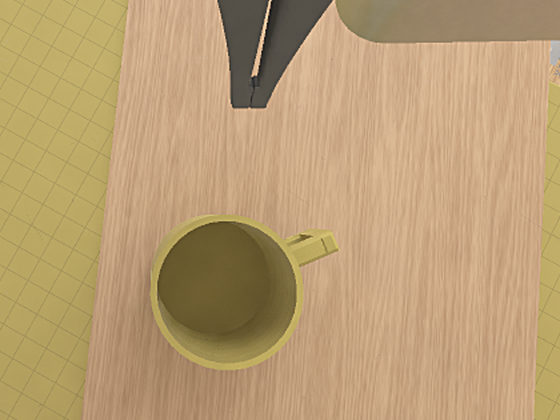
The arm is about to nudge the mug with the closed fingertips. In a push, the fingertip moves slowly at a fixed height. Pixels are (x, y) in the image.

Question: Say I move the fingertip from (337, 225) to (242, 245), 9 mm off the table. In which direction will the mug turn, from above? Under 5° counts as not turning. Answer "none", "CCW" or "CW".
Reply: CCW
